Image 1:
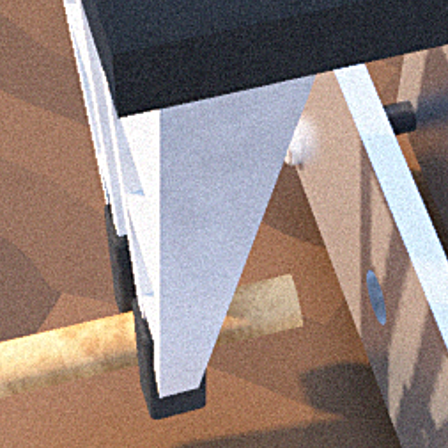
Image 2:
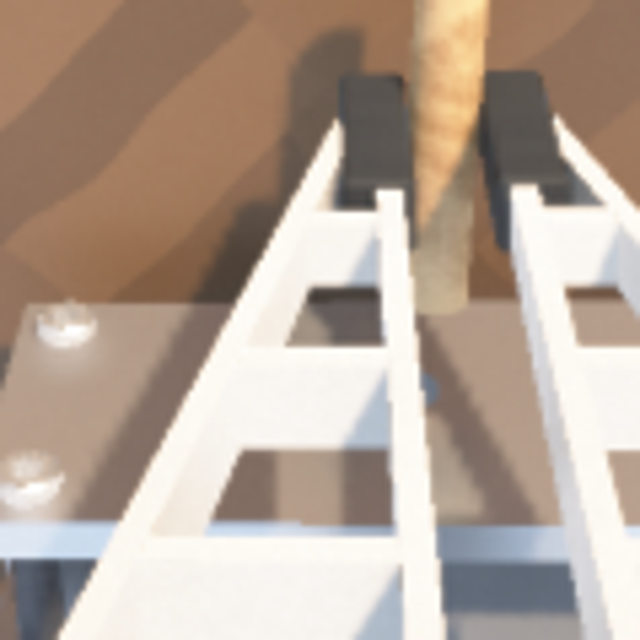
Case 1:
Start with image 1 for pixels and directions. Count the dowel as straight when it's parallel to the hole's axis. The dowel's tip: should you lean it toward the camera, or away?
away
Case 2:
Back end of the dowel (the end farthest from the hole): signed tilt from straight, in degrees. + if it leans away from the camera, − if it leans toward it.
7°
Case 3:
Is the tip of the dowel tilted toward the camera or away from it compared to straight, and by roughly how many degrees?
Toward the camera, 7°
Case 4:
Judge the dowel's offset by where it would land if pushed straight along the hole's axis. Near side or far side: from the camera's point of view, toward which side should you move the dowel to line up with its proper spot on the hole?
Near side
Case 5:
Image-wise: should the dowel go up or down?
Down
